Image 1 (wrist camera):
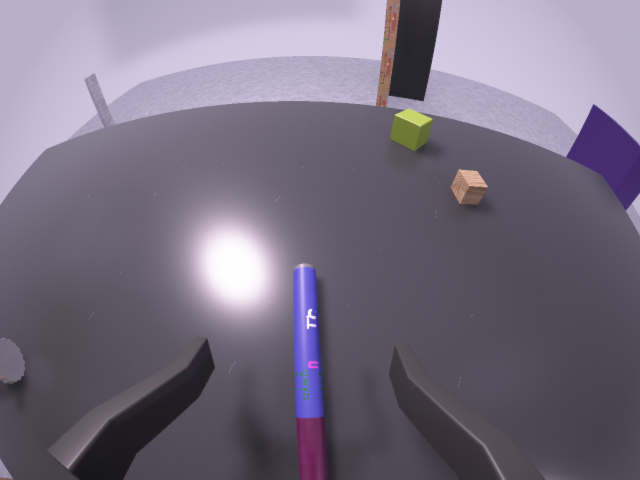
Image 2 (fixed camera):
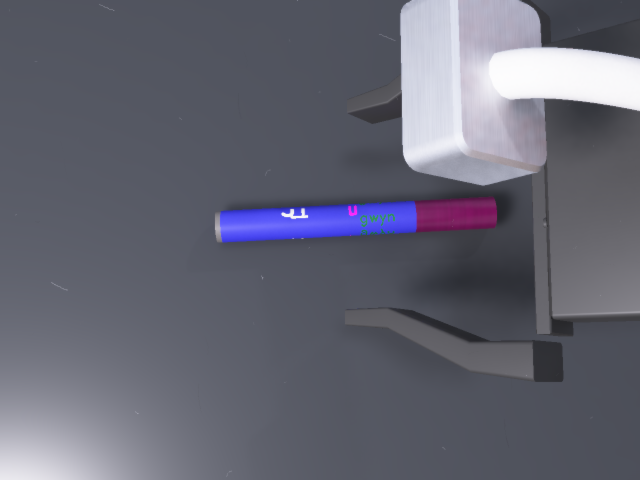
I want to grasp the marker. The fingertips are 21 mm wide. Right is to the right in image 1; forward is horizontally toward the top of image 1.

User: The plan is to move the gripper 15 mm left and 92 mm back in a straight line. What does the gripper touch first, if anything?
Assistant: Nothing
